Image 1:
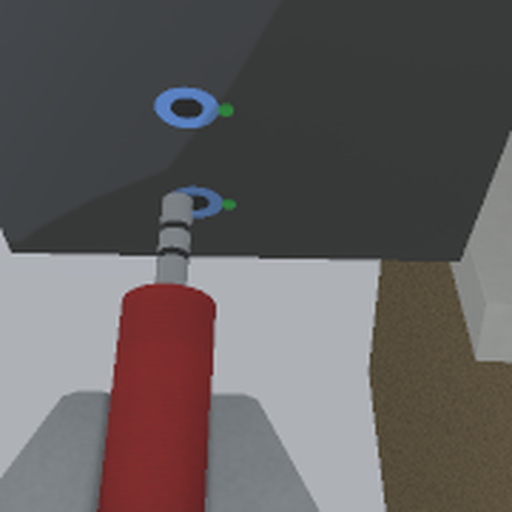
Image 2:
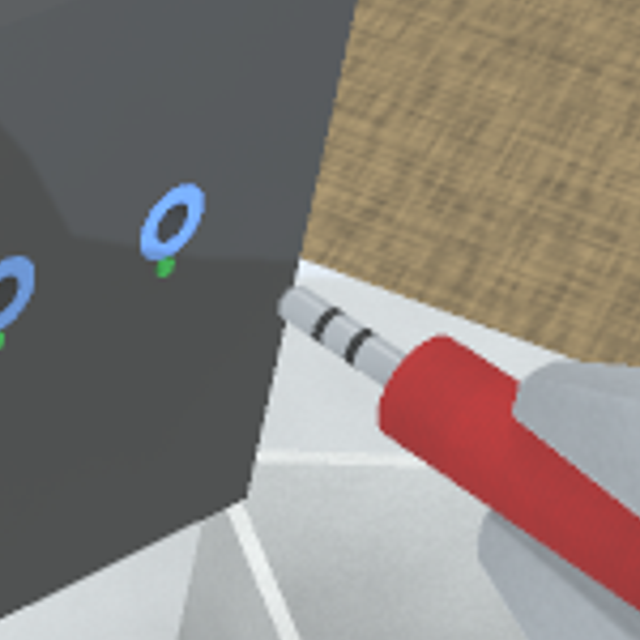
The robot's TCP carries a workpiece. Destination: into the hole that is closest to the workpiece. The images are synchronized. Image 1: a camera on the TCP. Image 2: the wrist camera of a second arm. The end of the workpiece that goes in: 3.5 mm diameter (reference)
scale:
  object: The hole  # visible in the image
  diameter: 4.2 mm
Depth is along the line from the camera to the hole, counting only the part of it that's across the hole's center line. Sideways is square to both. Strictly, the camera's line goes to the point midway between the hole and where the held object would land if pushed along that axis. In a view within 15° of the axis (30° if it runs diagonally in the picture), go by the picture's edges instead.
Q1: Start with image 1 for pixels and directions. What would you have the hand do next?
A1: It's lined up and straight, so guide it straight in.
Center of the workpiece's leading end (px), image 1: (178, 197)
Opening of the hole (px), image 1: (187, 108)
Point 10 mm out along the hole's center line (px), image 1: (181, 173)
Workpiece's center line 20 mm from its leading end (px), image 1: (164, 357)
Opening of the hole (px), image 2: (171, 222)
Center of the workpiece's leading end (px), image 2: (288, 298)
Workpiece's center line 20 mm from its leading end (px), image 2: (476, 425)
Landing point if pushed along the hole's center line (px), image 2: (172, 220)
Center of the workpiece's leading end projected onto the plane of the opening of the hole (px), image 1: (185, 107)
